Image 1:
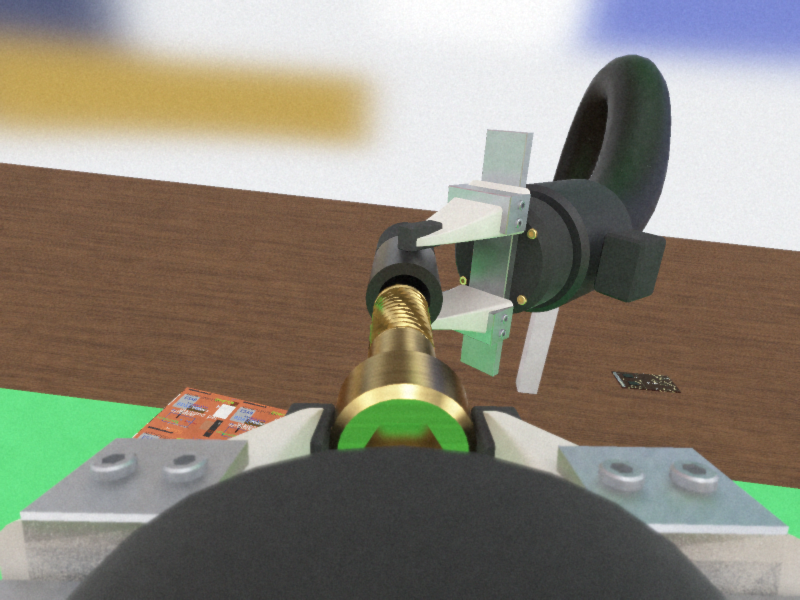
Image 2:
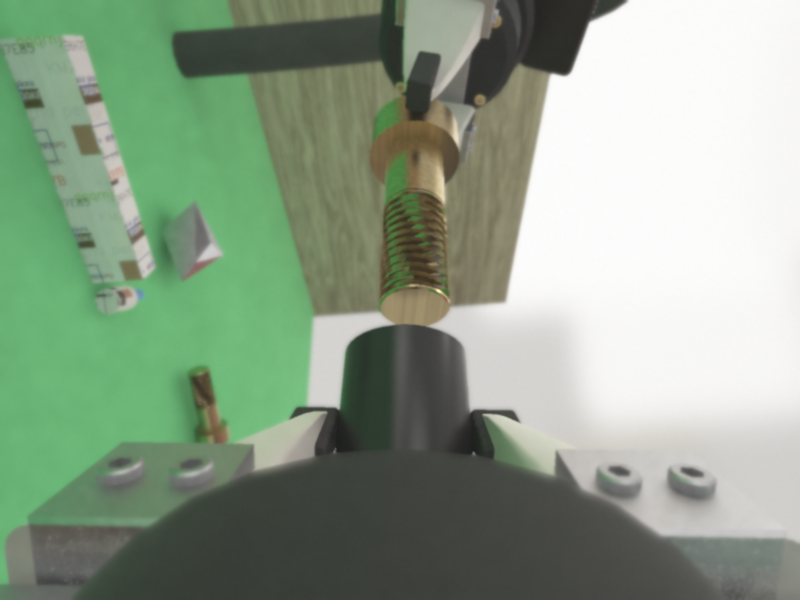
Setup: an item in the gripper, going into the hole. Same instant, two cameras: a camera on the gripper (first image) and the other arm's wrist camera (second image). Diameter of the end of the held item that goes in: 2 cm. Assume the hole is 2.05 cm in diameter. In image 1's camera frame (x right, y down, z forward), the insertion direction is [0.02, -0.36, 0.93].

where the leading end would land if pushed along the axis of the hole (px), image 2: (414, 360)
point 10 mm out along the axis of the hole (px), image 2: (405, 324)
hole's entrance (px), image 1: (404, 299)
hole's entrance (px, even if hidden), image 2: (405, 358)
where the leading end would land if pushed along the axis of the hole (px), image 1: (401, 294)
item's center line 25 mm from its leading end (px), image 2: (414, 240)

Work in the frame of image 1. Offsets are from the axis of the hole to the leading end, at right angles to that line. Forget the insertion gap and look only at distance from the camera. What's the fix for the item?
Move it away from the camera.

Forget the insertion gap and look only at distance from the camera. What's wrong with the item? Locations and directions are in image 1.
Too close to the camera.
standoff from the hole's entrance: 16 mm
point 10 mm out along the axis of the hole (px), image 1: (404, 309)
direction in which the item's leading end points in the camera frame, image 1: [0.00, -0.36, 0.93]
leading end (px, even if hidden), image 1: (400, 309)
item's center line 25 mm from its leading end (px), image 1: (401, 340)
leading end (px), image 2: (414, 309)
